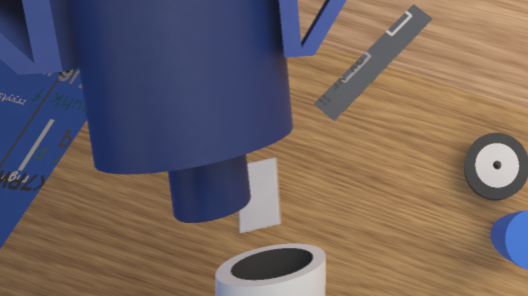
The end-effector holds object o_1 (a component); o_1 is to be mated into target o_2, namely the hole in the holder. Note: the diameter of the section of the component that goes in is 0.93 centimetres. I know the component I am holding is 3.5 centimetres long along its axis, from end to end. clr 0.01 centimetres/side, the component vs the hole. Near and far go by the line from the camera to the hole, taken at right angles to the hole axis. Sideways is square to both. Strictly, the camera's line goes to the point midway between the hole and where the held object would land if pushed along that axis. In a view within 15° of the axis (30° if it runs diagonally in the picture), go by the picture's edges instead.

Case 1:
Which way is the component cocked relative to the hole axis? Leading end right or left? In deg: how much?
Right, 6 degrees

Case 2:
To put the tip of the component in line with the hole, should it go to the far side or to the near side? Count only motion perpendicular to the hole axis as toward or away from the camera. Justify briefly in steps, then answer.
Leading end at (214, 207), hole at (273, 262)
Gap along the axis ≈ 5.4 mm
Pushed straight in, it lands at (213, 245)
Its miss has a component of 27.4 px to the far side
Scale that way ≈ 2.69 px/mm
Offset = 27.4 / 2.69 = 10.2 mm
So: Near side

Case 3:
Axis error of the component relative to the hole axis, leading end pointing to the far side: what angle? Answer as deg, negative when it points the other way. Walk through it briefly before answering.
If it were straight, the component would be seen about 75° from end-on
It's seen about 69° from end-on
Its back end leans 75 - 69 = 6° to the near side, so its leading end points to the far side
So: 6

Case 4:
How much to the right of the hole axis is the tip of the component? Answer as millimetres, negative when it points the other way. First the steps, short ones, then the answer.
Leading end at (214, 207), hole at (273, 262)
Gap along the axis ≈ 5.4 mm
Pushed straight in, it lands at (213, 245)
Its miss has a component of 61.6 px left
Scale that way ≈ 8.58 px/mm
Offset = 61.6 / 8.58 = 7.2 mm
So: -7.2

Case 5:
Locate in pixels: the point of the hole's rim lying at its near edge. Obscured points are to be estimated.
(275, 277)

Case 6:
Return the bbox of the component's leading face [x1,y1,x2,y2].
[176, 194, 249, 223]

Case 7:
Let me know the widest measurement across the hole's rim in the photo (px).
84 px

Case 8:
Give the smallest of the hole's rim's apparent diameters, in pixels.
29 px

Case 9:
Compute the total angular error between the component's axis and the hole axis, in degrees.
9 degrees
